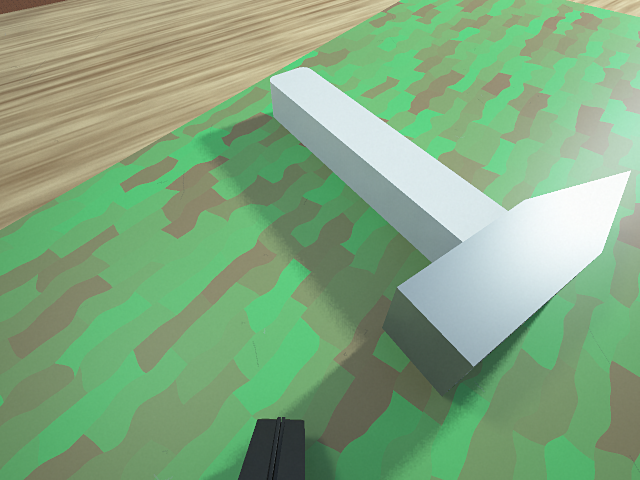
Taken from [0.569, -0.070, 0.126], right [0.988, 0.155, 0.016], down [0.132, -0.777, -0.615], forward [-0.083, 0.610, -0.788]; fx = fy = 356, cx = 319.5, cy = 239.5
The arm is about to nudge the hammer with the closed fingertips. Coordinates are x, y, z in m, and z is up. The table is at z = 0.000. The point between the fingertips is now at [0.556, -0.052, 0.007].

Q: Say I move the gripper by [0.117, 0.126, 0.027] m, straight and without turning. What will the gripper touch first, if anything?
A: The hammer

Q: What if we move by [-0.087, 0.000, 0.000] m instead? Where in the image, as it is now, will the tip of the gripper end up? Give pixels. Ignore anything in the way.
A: [16, 382]

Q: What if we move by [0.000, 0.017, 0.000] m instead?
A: [293, 373]

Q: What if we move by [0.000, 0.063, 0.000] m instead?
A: [316, 258]

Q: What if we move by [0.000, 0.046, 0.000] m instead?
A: [308, 296]
